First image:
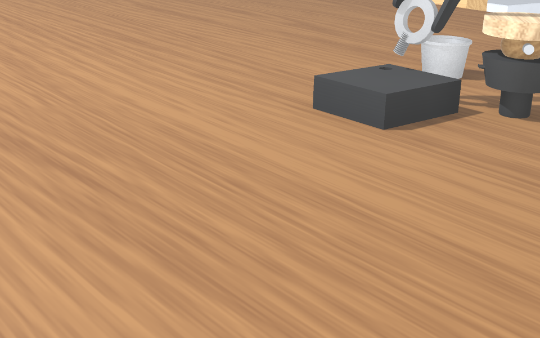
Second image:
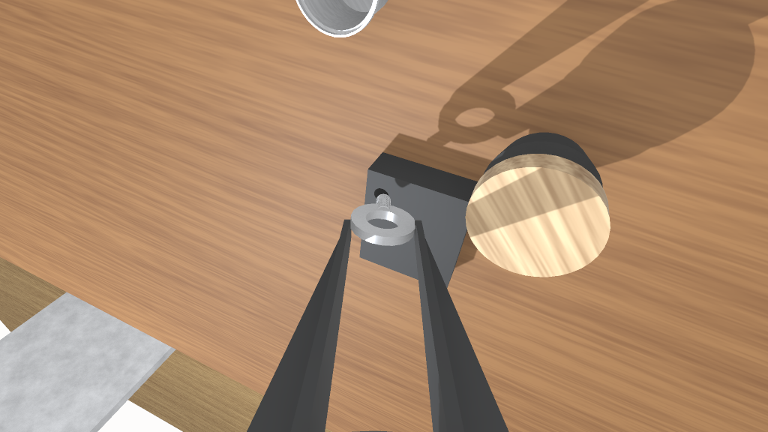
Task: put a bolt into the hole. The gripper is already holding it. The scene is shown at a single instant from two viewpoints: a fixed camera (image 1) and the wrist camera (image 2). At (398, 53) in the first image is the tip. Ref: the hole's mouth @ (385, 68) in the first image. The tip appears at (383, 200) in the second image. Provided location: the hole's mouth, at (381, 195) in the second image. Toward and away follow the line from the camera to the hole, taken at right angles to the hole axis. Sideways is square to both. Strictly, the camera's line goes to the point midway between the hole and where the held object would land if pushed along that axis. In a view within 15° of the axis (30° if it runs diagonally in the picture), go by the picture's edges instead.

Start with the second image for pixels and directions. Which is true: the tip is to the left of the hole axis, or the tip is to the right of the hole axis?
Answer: Right
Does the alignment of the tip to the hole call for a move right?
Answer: No
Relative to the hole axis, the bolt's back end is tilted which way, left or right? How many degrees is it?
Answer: Right, 15°
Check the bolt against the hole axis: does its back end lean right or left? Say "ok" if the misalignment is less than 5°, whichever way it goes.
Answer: Right
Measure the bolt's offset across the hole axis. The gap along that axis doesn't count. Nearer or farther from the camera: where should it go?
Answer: farther
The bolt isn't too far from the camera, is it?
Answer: No, it isn't.
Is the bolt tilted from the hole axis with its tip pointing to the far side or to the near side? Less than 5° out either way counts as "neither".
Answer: Far side
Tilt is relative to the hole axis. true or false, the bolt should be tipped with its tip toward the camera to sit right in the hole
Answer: true
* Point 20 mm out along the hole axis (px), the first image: (388, 38)
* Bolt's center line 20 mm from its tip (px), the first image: (412, 26)
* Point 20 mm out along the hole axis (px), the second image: (366, 215)
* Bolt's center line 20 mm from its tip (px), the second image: (383, 218)
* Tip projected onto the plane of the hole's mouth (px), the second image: (390, 190)
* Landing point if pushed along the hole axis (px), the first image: (397, 68)
